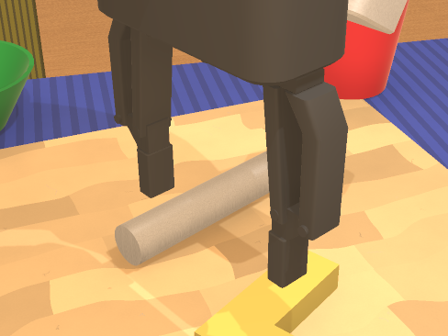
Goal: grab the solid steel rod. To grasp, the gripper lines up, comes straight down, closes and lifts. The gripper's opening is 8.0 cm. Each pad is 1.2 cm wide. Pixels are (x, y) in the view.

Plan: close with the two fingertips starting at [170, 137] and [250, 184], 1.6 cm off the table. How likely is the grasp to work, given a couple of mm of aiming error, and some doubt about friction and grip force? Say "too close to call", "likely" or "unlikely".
unlikely
